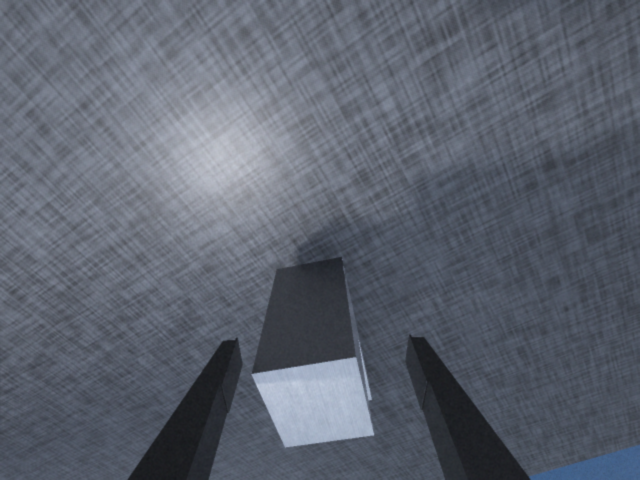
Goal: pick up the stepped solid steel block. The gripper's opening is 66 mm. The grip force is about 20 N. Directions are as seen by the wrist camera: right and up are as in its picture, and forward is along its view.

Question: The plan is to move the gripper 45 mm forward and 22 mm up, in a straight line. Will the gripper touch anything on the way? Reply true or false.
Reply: false

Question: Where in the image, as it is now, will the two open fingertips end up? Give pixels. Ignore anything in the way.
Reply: (261, 280) and (382, 278)

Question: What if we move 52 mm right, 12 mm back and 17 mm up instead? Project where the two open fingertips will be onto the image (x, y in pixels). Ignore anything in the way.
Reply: (376, 315) and (562, 311)

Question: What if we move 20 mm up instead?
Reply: (240, 300) and (406, 297)

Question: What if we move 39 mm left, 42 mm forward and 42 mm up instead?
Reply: (189, 243) and (312, 241)
